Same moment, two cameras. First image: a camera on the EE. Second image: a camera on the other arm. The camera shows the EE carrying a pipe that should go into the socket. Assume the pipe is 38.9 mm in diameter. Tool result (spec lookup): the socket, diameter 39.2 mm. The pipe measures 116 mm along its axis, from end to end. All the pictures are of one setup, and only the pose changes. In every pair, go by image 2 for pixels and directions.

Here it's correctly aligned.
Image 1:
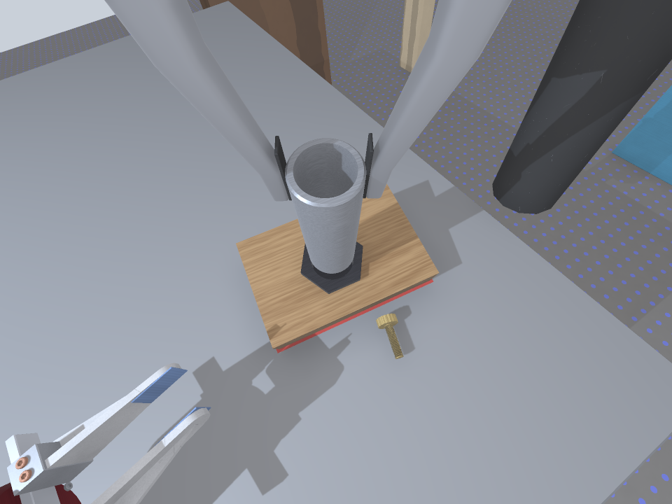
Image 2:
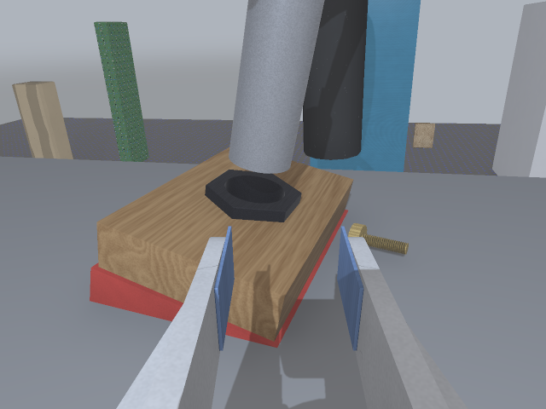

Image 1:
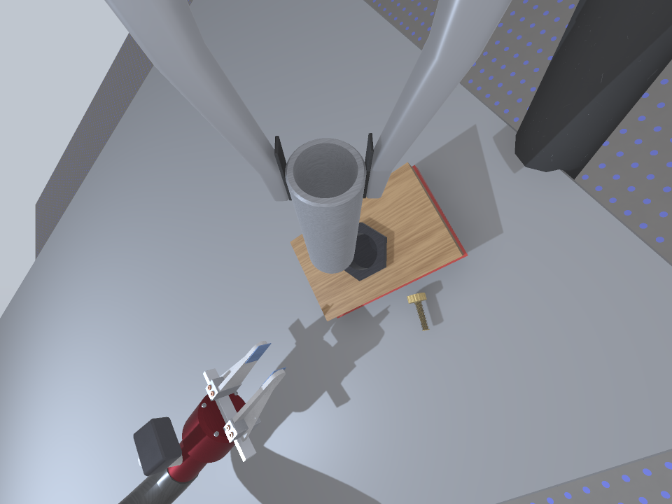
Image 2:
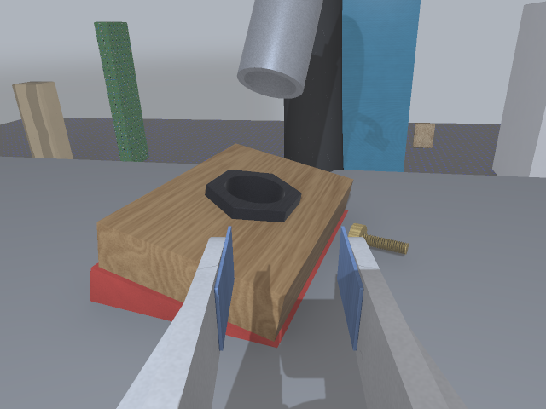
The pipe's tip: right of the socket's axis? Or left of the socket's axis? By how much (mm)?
left, 1.3 mm

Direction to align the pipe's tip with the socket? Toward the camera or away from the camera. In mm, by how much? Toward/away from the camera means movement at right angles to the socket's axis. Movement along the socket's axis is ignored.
toward, 2.5 mm

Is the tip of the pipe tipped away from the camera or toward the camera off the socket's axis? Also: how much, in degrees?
toward, 33°
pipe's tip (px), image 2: (270, 84)
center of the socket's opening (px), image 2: (255, 188)

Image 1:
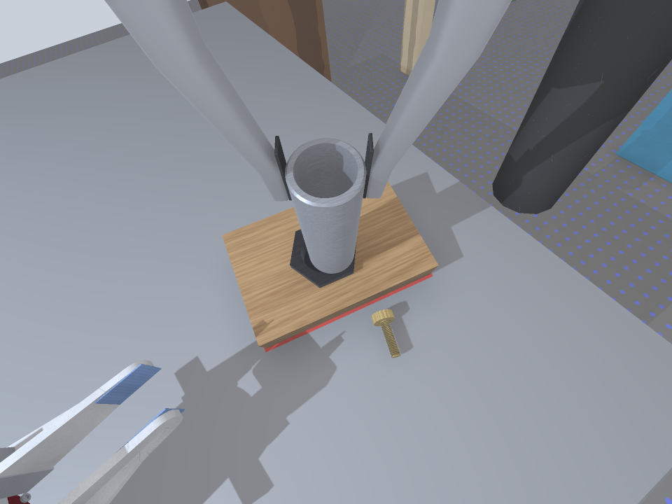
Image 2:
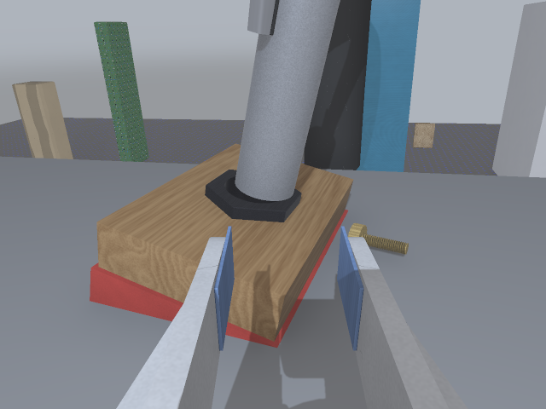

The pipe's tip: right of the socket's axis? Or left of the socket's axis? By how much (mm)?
right, 5.7 mm

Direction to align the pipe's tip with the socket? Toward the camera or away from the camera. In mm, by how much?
toward, 4.0 mm

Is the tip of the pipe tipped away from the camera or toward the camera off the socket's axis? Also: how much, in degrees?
0°
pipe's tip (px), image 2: (264, 186)
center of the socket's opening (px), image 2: (255, 188)

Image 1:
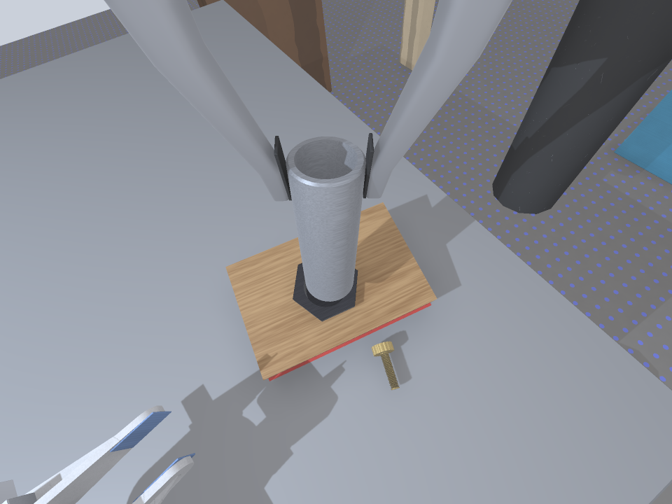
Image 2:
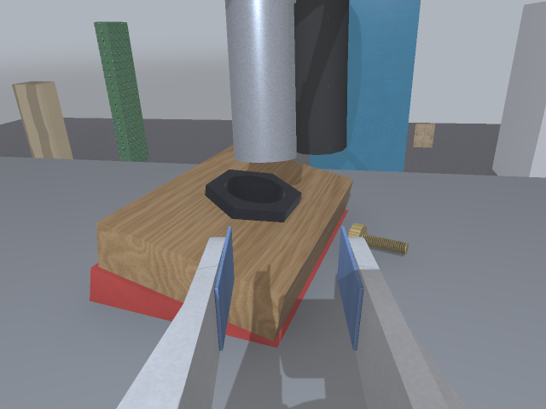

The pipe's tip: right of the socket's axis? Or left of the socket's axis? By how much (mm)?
right, 3.2 mm

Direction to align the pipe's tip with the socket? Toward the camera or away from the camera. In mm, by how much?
toward, 2.5 mm

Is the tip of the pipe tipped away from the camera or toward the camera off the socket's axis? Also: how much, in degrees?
toward, 13°
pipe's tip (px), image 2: (265, 157)
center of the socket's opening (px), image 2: (255, 188)

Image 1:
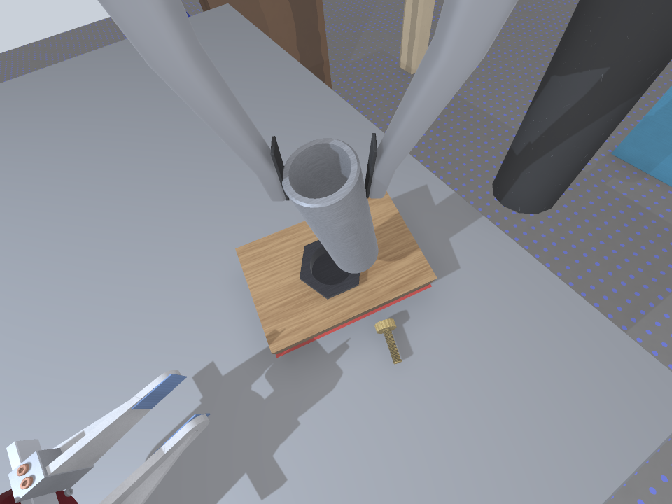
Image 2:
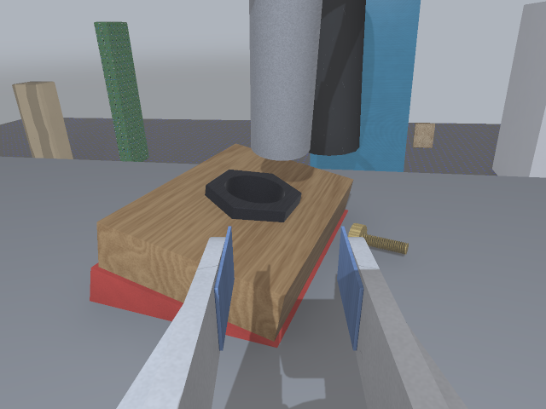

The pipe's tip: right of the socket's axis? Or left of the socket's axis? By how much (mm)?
right, 11.4 mm

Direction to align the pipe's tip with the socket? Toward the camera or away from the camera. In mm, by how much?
toward, 18.2 mm

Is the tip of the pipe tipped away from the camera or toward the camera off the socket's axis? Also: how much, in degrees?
away, 8°
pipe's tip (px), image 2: (280, 146)
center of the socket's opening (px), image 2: (255, 188)

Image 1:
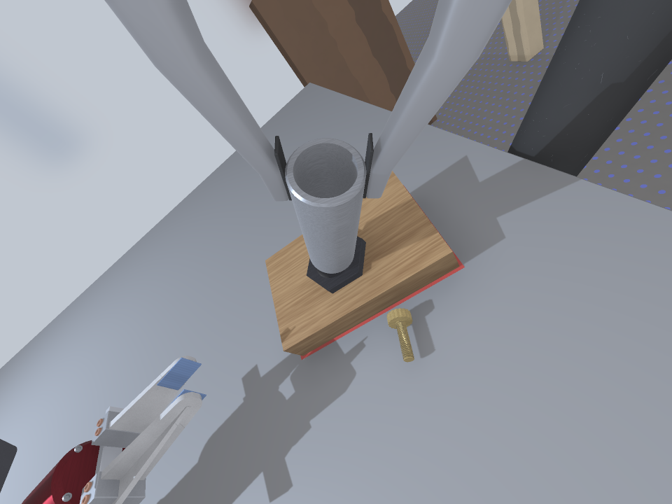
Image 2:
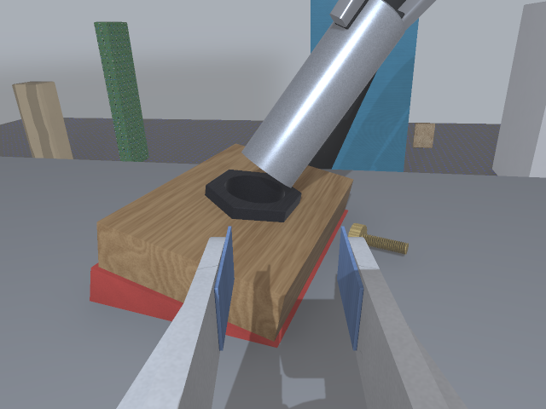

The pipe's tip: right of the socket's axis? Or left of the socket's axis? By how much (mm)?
right, 5.1 mm

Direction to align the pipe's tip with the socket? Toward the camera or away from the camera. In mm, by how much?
toward, 3.6 mm

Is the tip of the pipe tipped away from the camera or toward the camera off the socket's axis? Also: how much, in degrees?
toward, 18°
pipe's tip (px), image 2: (266, 169)
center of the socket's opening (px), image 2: (255, 188)
